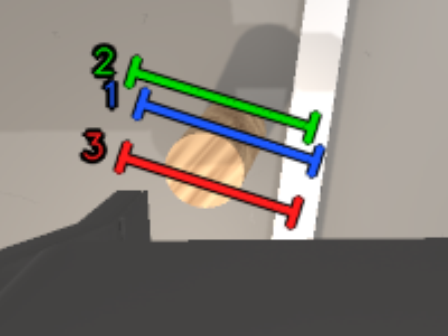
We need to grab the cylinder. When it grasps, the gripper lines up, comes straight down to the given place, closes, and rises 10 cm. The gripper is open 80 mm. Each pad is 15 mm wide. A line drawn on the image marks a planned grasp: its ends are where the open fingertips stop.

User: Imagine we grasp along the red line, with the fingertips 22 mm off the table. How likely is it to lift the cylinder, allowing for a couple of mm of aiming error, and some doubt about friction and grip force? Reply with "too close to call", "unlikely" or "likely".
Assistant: unlikely
